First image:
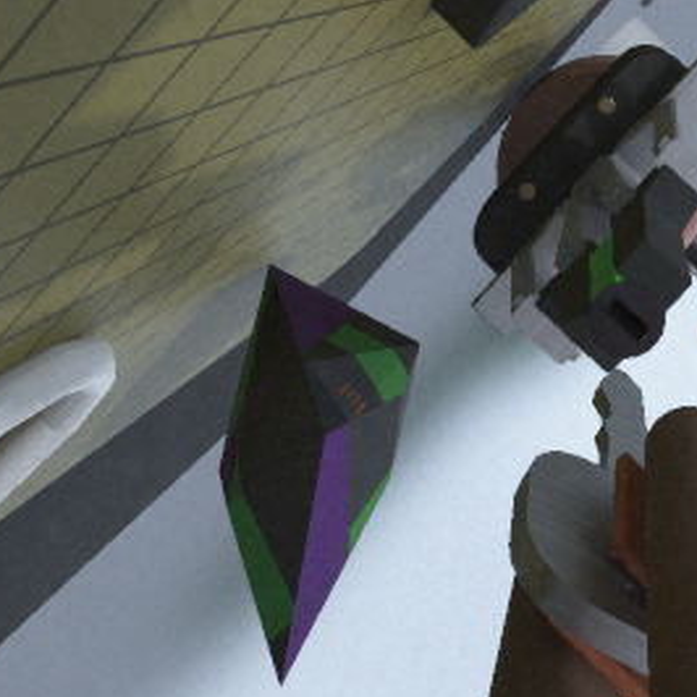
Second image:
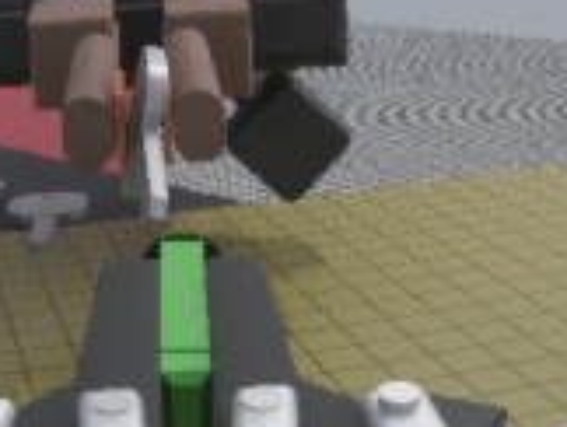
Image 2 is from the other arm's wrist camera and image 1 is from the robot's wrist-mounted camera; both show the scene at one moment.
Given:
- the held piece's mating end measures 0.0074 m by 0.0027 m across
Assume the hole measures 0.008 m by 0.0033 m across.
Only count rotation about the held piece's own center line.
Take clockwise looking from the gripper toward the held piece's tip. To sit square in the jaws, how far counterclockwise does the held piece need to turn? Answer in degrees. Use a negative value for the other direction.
-14.4
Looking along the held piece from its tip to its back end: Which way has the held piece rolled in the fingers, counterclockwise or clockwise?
Clockwise
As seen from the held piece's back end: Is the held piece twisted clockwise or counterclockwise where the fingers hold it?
Counterclockwise
